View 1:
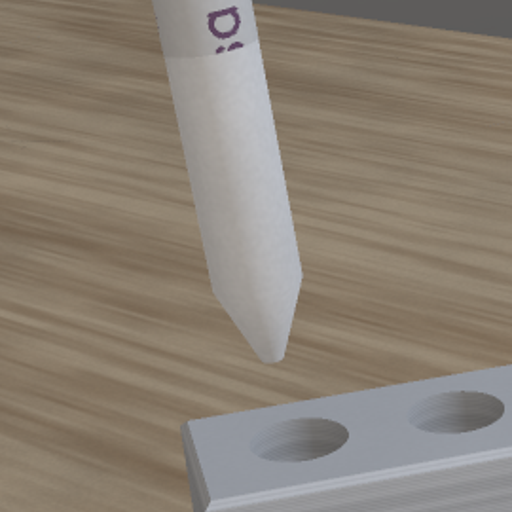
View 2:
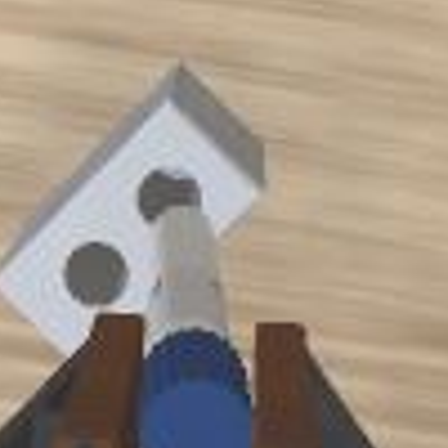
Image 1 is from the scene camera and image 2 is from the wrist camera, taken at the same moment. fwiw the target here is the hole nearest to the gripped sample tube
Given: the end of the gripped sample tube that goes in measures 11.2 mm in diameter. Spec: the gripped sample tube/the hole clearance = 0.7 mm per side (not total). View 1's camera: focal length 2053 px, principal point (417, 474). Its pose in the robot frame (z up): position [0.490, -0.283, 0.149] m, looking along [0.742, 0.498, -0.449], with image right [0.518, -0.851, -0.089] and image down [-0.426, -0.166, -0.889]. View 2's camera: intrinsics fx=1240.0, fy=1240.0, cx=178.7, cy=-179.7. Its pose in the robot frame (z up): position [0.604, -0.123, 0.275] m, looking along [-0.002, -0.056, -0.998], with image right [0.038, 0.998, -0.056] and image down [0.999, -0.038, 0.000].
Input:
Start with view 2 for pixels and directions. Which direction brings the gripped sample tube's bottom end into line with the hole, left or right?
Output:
left

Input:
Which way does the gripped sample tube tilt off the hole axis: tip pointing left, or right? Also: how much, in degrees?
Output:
5° left
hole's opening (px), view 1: (299, 439)
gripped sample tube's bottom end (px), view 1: (272, 358)
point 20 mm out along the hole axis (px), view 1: (280, 292)
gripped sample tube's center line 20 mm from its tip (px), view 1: (242, 205)
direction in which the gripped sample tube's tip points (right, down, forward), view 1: [0.15, 0.90, 0.40]
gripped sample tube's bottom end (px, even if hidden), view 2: (180, 218)
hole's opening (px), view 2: (169, 199)
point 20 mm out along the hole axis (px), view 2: (162, 234)
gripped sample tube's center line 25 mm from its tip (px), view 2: (184, 268)
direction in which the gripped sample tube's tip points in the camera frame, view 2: [-0.02, 0.00, 1.00]
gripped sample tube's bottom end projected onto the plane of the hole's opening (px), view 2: (183, 200)
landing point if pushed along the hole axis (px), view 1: (282, 435)
